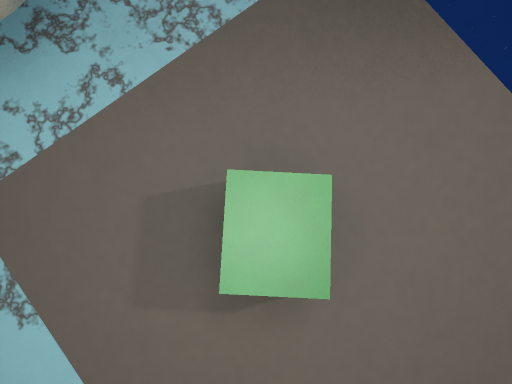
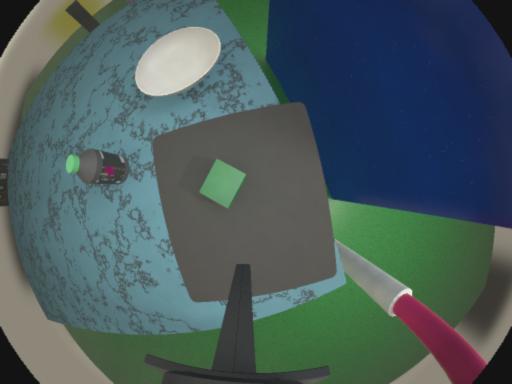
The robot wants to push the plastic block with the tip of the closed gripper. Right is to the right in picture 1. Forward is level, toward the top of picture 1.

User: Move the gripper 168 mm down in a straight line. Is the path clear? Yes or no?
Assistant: Yes
